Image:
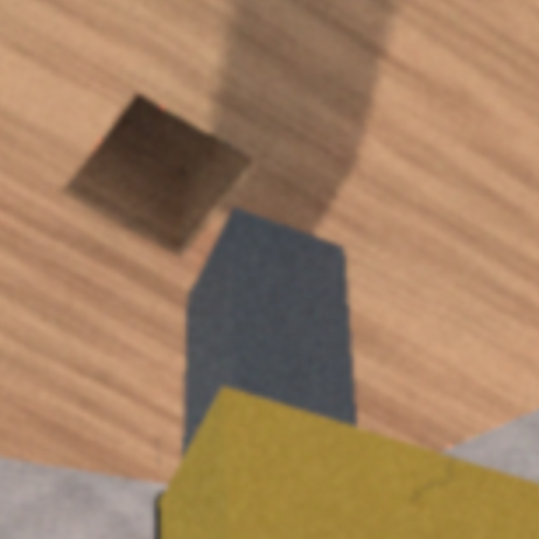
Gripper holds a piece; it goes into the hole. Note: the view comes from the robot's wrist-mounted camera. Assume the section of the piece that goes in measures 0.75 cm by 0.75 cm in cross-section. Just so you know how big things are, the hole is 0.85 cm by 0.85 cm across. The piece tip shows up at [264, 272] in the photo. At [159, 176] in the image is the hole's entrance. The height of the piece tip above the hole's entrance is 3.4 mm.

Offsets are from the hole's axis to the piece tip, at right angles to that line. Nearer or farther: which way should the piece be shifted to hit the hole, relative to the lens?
Nearer
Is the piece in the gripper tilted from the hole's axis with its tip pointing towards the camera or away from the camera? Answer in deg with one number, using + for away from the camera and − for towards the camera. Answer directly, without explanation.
2
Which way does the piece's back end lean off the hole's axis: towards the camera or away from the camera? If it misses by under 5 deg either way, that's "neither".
neither
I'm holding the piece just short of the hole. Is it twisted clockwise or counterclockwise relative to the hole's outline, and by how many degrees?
Counterclockwise, 11 degrees.
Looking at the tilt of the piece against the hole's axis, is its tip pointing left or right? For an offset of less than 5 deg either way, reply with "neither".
neither
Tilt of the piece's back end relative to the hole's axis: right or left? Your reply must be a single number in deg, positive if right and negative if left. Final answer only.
2
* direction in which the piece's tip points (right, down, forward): [-0.01, -0.71, 0.71]
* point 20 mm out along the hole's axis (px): [139, 393]
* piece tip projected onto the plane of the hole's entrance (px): [265, 238]
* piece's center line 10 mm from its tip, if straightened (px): [262, 378]
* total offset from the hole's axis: 8.1 mm
